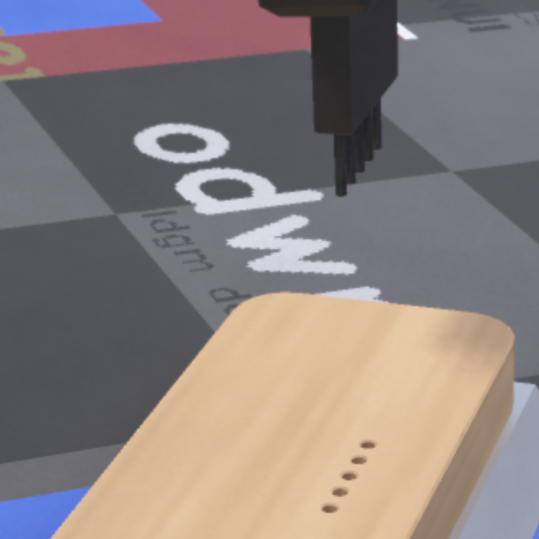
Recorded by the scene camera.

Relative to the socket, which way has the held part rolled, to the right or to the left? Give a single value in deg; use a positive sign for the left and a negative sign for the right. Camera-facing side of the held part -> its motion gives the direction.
0

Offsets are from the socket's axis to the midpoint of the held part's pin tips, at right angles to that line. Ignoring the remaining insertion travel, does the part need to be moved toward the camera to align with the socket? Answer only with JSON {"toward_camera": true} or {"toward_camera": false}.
{"toward_camera": true}

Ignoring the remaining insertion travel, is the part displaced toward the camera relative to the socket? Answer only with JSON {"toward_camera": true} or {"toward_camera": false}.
{"toward_camera": false}
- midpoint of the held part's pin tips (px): (359, 170)
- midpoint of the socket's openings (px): (349, 475)
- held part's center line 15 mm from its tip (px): (356, 51)
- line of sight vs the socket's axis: 59°
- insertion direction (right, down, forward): [0.10, 0.88, 0.46]
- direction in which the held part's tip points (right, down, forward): [0.11, 0.87, 0.48]
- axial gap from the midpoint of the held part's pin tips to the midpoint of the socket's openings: 22.3 mm
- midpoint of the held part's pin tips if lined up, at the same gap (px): (344, 293)
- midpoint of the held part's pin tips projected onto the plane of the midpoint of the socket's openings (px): (362, 336)
